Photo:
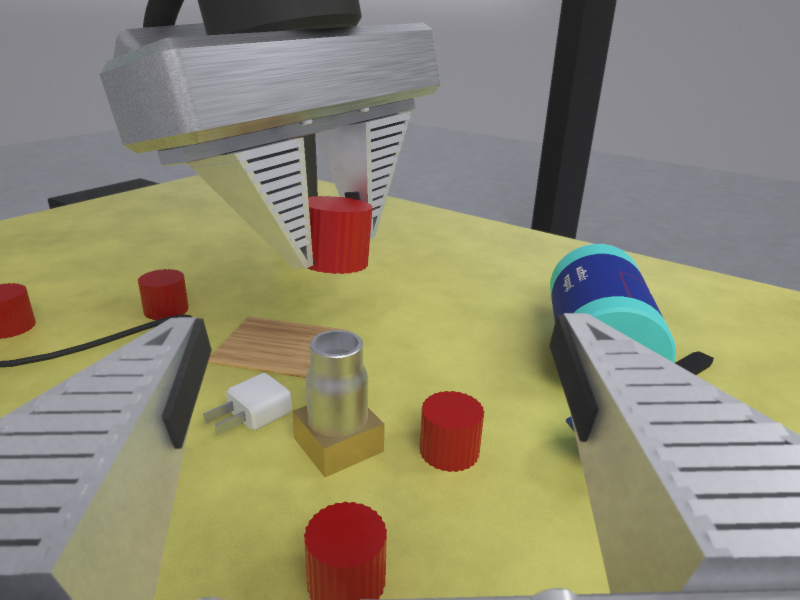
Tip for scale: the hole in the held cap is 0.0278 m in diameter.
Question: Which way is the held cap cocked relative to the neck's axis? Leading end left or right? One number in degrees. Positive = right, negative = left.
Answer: -4
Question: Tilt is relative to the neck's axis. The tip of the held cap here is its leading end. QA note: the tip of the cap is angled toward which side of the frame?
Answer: Left
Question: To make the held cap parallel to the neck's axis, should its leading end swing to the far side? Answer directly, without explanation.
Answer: Yes
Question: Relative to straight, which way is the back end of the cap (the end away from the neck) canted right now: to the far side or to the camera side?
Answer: Far side
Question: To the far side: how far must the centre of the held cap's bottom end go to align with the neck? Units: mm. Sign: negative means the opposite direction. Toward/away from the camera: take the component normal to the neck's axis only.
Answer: -1
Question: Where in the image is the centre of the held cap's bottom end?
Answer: (333, 262)
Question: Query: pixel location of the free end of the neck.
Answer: (336, 342)
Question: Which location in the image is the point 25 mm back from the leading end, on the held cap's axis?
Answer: (336, 209)
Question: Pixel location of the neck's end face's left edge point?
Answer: (310, 343)
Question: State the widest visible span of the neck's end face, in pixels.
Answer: 51 px
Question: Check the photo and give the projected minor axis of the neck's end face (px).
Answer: 26 px
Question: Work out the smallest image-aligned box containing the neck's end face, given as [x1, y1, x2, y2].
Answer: [310, 330, 361, 356]
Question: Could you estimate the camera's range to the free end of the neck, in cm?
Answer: 29.3 cm
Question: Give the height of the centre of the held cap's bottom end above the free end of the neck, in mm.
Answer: 43 mm
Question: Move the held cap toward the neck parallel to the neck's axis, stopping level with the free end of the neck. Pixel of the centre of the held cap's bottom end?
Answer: (334, 341)
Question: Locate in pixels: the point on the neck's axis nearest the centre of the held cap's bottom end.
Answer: (334, 263)
